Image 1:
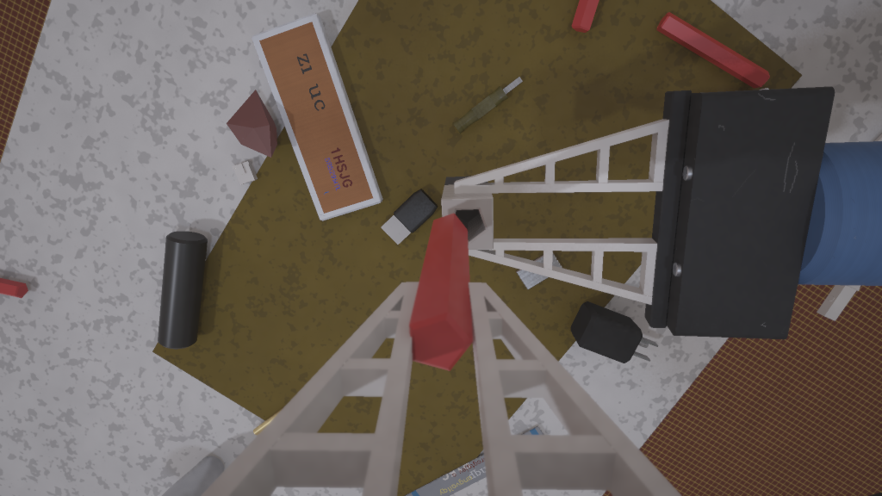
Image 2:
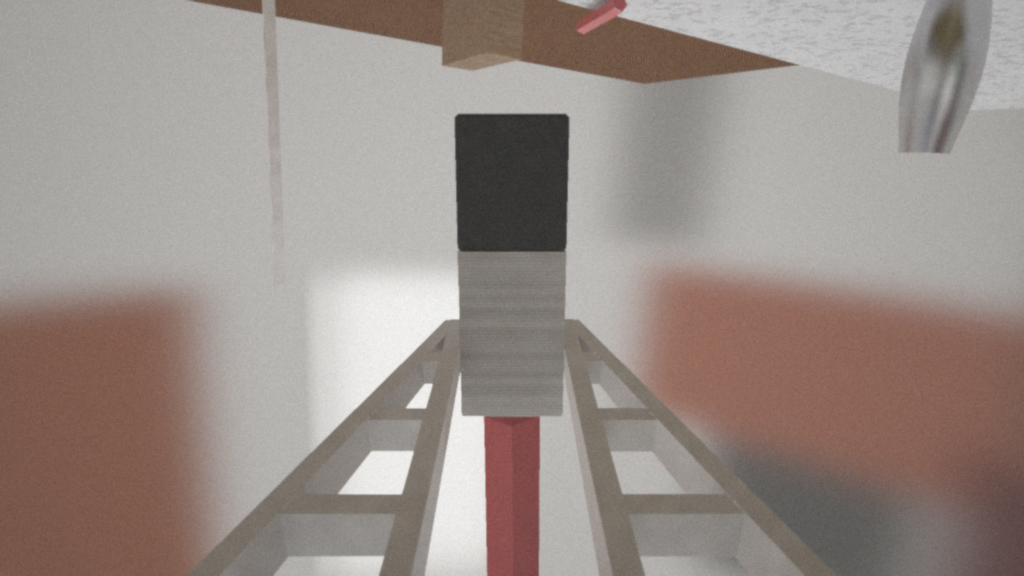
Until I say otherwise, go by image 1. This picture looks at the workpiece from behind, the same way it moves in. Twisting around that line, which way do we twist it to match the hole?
Clockwise.
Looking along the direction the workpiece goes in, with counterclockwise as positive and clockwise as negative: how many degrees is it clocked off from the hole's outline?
18°
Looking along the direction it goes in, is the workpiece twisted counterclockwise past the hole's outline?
Yes.
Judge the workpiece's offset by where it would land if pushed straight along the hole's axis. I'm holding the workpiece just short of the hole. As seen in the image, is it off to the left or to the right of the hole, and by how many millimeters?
To the left, 6.8 mm
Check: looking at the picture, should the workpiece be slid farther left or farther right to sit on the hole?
Farther right
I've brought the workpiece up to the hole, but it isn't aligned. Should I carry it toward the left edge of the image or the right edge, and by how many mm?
The right edge, 6.8 mm
